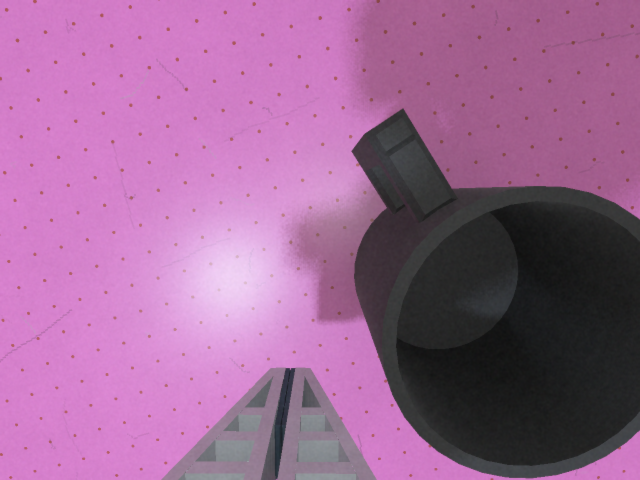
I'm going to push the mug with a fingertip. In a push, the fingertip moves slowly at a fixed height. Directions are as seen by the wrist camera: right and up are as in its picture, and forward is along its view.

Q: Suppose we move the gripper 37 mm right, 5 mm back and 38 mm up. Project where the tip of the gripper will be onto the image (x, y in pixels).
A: (411, 268)

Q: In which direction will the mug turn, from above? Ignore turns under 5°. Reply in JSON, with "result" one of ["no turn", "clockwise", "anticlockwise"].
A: {"result": "clockwise"}
